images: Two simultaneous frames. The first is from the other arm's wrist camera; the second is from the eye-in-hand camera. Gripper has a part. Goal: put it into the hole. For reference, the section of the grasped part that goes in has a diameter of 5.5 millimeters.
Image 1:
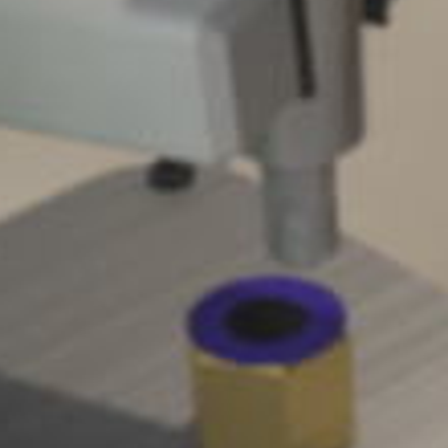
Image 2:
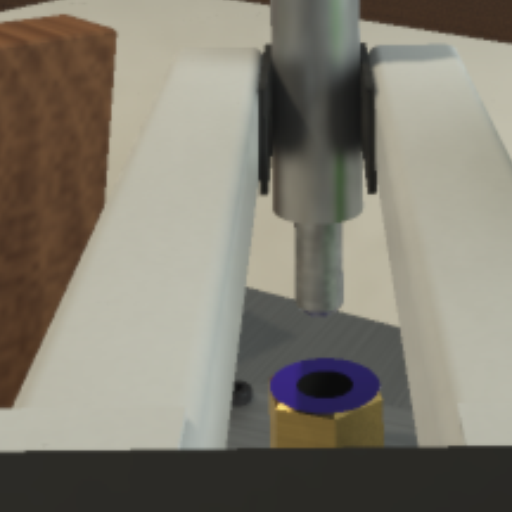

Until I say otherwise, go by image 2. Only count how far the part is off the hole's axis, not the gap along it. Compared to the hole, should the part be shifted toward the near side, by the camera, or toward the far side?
Toward the near side, 3.2 mm.

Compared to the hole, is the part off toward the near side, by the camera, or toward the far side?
Toward the far side, 3.2 mm.

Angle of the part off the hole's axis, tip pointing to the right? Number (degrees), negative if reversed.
0
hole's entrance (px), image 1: (266, 320)
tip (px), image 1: (302, 255)
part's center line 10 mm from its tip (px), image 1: (295, 140)
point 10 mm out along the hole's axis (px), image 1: (258, 210)
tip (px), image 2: (319, 309)
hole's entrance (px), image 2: (324, 384)
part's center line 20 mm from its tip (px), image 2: (316, 127)
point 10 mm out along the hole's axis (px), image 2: (323, 289)
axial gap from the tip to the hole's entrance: 6.6 mm
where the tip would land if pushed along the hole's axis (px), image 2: (320, 370)
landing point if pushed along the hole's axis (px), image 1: (307, 327)

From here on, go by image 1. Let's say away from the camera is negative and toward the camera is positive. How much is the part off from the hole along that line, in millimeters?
+1.2 mm

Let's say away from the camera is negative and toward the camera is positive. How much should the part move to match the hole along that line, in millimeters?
-1.2 mm
